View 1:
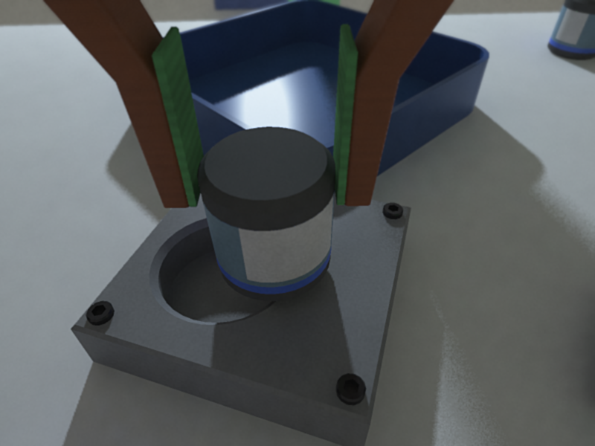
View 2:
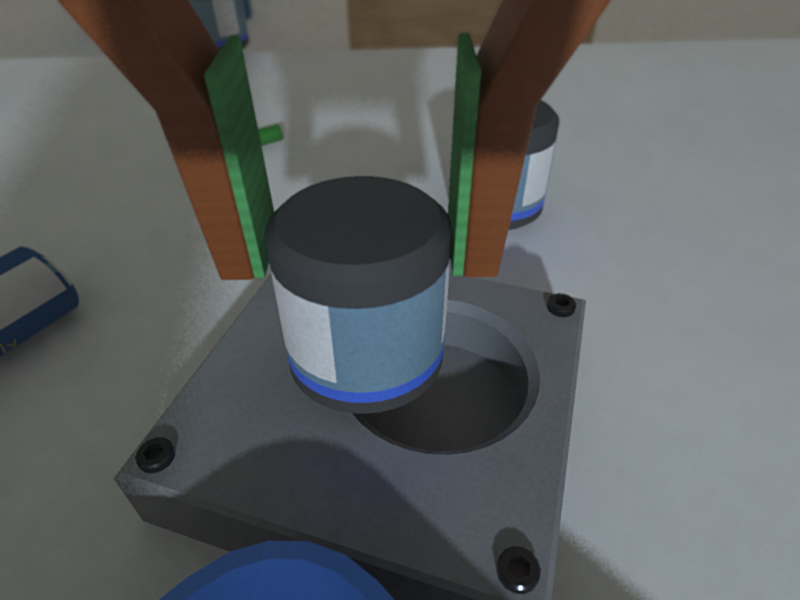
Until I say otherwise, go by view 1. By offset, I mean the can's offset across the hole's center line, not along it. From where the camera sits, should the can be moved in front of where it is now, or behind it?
behind
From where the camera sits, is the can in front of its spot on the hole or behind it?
in front
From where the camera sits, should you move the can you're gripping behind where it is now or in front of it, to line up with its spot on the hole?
Behind
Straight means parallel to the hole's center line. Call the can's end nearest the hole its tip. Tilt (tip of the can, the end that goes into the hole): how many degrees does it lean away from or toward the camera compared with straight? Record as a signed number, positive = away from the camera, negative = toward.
2°
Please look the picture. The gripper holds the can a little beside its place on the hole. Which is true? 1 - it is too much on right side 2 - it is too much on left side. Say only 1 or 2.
1
